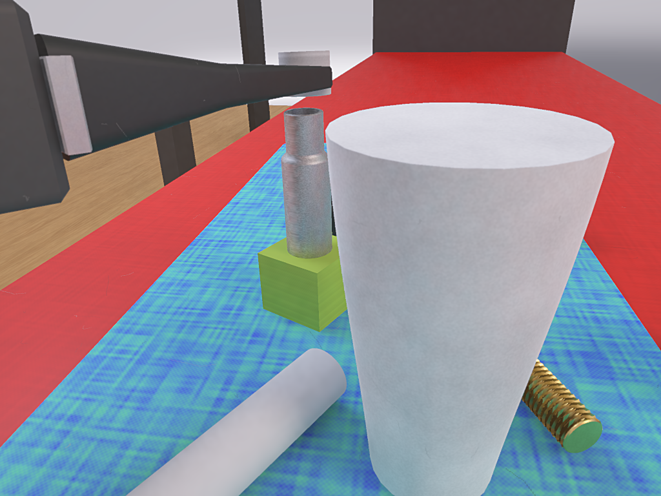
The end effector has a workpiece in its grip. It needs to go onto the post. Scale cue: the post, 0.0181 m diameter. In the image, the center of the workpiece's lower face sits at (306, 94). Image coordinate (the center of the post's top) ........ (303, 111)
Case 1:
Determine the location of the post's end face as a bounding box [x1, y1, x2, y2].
[283, 107, 323, 115]
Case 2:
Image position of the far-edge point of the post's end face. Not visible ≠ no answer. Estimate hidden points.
(303, 107)
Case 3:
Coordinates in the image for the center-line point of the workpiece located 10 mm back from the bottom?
(304, 71)
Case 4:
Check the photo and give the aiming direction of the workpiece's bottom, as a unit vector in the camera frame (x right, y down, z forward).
[0.04, 0.93, 0.36]
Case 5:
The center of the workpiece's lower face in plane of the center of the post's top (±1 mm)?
no
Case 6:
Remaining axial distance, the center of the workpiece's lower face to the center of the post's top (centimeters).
0.70 cm
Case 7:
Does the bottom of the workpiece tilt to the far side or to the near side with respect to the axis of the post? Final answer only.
near side
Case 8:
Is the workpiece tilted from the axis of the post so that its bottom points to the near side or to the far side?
near side
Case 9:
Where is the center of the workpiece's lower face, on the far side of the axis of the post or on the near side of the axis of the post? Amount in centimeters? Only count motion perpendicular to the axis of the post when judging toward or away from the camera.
Can't tell exactly from this view: probably between 0.50 cm to the near side and 0.60 cm to the far side. I'd look again from closer, or from another side.
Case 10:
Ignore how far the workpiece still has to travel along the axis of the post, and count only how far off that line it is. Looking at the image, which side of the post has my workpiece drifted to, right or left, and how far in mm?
Right, 1.6 mm
